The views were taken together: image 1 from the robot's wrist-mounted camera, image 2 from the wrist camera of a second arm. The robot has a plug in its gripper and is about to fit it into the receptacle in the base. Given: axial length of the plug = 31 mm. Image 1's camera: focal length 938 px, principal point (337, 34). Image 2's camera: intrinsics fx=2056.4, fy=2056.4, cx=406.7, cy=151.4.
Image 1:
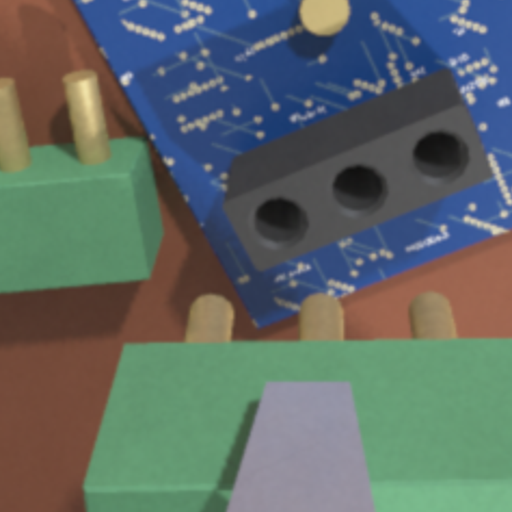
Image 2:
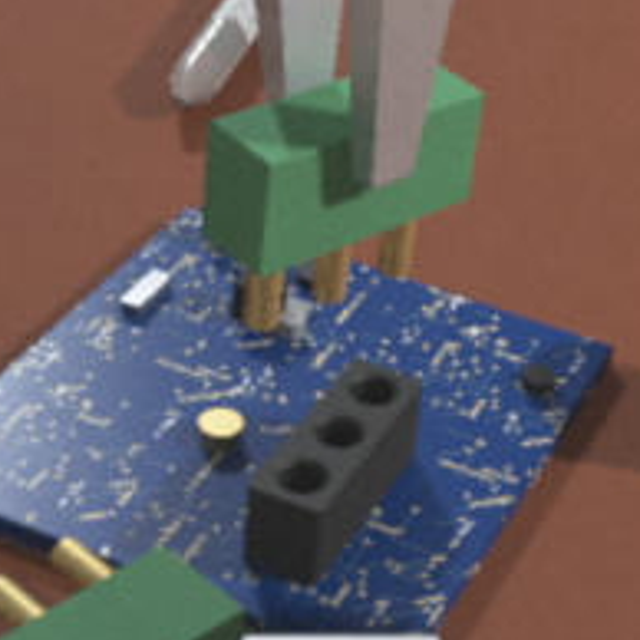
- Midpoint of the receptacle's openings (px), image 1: (357, 190)
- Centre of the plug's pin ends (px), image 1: (320, 311)
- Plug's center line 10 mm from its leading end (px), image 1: (321, 373)
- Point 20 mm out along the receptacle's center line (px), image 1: (363, 272)
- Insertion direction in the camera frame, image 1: [-0.01, -0.32, 0.95]
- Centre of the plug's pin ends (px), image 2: (328, 294)
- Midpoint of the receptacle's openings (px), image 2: (338, 430)
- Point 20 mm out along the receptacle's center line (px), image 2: (349, 320)
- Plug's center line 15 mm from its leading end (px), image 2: (338, 204)
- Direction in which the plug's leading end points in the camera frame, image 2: [-0.11, 0.85, 0.51]
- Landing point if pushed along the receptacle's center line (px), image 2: (315, 445)
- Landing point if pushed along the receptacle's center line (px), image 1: (321, 194)

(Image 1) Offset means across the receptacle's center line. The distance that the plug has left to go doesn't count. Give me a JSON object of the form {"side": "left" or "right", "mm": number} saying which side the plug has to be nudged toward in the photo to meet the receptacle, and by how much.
{"side": "right", "mm": 5}

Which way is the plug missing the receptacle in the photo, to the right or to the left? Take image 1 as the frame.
It's missing it to the left.

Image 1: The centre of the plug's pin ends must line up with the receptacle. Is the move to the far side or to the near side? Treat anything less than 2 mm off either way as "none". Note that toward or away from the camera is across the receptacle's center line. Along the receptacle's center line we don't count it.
none

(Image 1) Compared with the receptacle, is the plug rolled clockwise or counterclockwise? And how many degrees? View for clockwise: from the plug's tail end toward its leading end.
24 degrees clockwise

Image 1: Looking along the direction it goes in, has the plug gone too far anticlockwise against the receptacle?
No

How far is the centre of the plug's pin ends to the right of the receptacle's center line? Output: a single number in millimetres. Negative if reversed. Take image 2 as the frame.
-3

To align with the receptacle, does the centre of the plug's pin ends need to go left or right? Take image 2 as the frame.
Right
